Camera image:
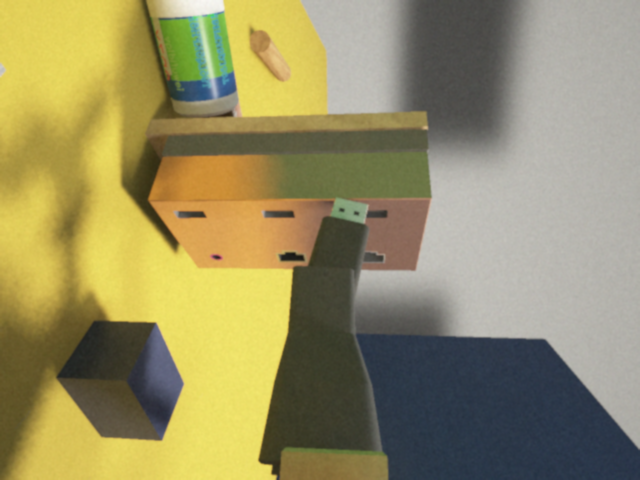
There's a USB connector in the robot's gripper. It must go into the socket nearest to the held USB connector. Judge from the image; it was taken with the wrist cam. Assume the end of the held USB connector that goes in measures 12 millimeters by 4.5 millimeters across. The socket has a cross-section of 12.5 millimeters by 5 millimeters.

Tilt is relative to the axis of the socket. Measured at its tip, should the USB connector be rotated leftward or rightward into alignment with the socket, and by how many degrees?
Leftward, 9°

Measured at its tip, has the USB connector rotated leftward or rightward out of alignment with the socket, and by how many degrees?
Rightward, 9°

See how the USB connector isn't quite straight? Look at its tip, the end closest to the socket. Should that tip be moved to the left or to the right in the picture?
Left

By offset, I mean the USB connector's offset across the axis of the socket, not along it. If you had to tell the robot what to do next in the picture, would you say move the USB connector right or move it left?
I'd say move it right.

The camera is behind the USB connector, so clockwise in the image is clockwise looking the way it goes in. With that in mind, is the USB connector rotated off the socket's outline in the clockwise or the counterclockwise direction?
It's rotated off in the clockwise direction.

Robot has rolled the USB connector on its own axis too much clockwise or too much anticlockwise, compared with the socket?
clockwise

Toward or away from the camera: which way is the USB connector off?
Toward the camera

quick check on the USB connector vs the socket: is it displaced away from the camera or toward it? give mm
toward the camera, 8 mm

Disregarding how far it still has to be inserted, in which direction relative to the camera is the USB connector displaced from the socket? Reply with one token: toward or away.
toward

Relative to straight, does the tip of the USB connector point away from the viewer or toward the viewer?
away

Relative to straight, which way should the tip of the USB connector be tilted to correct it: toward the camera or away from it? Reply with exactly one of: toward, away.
toward
